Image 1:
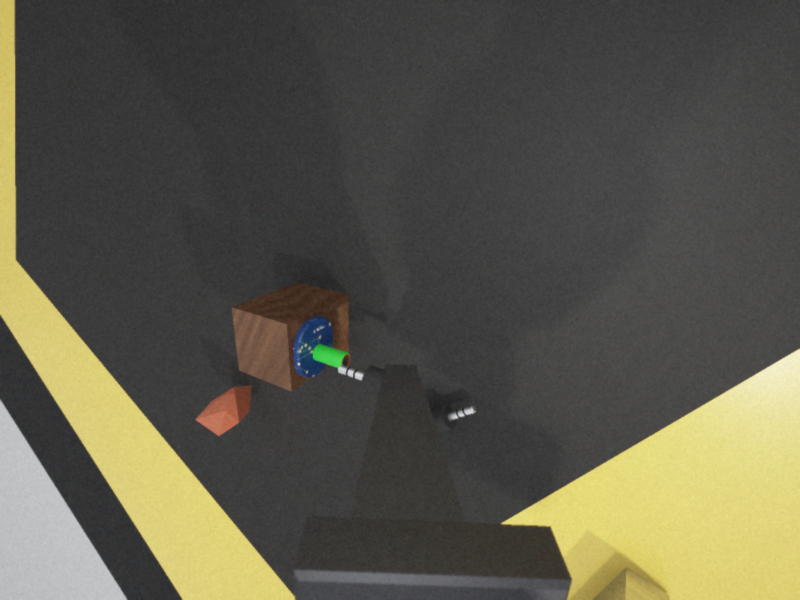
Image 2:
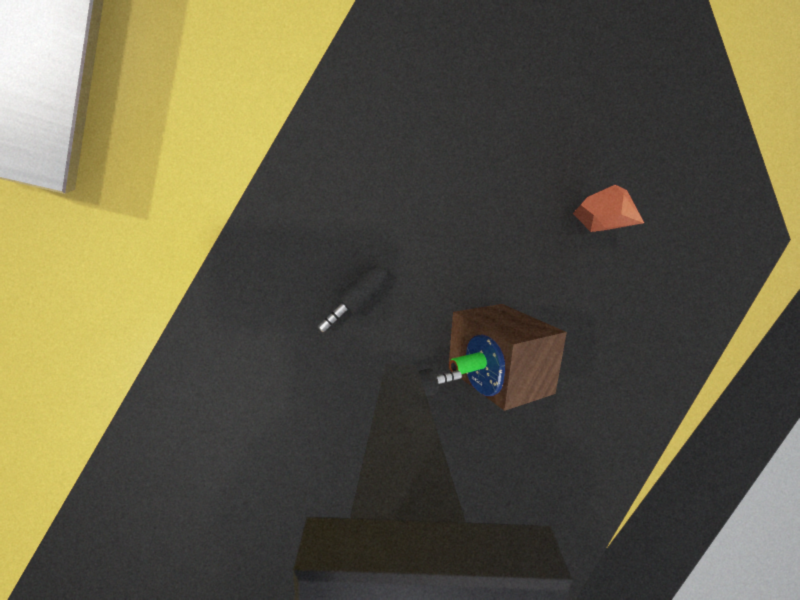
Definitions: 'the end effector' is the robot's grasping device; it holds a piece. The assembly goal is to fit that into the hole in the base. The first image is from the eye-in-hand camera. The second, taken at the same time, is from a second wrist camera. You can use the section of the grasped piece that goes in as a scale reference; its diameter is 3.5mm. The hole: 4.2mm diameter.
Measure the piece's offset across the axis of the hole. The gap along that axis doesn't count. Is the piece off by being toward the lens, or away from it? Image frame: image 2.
Toward the lens, 5.1 mm.

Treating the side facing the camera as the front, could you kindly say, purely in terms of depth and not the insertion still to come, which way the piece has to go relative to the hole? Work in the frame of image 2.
Toward the back

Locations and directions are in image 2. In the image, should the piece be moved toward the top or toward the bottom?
Top

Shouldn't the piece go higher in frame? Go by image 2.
Yes
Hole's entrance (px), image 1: [345, 361]
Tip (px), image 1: [339, 368]
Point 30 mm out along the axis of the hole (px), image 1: [407, 382]
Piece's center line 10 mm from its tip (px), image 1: [360, 375]
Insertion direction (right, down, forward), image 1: [-0.87, -0.21, 0.44]
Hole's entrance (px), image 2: [453, 367]
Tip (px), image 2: [459, 374]
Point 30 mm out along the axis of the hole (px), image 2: [392, 382]
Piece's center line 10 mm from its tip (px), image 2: [439, 379]
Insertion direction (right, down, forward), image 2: [0.87, -0.12, 0.47]
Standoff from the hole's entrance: 1.4 mm
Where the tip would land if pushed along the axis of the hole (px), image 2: [462, 373]
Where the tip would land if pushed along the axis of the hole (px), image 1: [337, 367]

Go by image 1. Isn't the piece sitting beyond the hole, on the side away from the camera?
No

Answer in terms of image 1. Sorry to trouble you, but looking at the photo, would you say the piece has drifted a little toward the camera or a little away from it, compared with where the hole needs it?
toward
